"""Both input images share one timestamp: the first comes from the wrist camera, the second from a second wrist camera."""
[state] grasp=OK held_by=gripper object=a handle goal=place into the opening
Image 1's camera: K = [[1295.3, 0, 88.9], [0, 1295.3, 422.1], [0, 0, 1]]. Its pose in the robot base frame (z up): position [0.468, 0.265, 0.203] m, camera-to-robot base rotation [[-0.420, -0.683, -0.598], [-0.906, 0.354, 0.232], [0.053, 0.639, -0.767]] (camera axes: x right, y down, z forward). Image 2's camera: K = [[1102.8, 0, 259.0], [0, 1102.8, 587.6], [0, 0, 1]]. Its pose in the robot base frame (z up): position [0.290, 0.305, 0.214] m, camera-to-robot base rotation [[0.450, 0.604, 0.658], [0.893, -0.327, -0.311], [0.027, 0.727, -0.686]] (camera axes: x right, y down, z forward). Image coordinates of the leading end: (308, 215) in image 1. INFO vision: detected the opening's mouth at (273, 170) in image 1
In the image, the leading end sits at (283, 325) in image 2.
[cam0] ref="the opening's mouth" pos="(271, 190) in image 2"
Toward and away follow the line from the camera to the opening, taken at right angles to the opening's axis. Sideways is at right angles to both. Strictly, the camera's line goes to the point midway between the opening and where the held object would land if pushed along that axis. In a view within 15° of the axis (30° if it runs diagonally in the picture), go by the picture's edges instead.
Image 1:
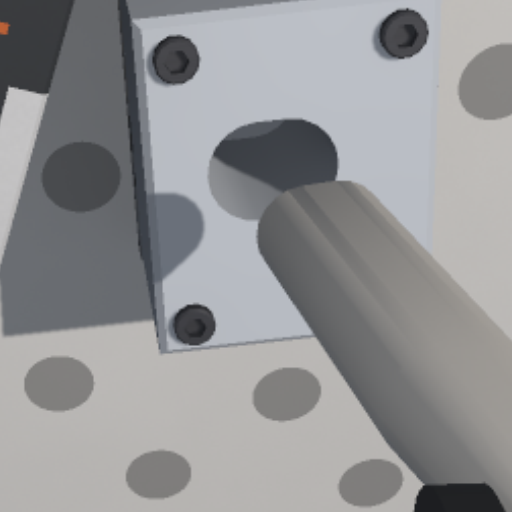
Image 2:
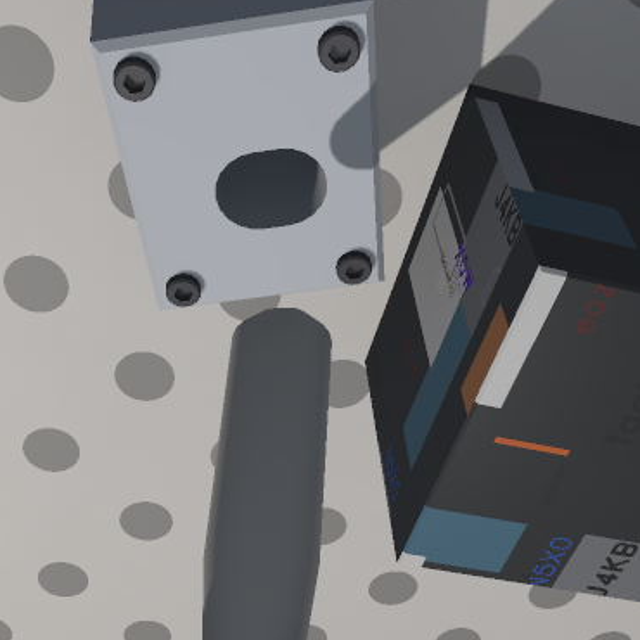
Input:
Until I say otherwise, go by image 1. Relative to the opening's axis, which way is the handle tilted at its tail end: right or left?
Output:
Right

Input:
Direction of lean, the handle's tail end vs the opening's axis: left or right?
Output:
Right

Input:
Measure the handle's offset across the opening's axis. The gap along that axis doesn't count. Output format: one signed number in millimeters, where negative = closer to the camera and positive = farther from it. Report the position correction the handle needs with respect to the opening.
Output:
4

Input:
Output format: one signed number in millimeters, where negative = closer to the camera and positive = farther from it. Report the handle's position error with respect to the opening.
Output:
-4

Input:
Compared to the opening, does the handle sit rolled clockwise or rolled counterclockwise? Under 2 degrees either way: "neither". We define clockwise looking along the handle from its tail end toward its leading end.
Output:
neither

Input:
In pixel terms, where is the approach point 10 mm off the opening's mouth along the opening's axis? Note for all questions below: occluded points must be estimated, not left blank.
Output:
(284, 196)

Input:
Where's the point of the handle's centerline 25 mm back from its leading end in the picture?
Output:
(380, 304)

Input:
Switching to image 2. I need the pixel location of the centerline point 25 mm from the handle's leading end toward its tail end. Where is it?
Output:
(272, 445)

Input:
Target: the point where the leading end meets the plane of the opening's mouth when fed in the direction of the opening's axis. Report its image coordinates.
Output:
(273, 213)

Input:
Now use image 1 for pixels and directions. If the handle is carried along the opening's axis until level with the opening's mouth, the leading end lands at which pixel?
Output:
(272, 139)
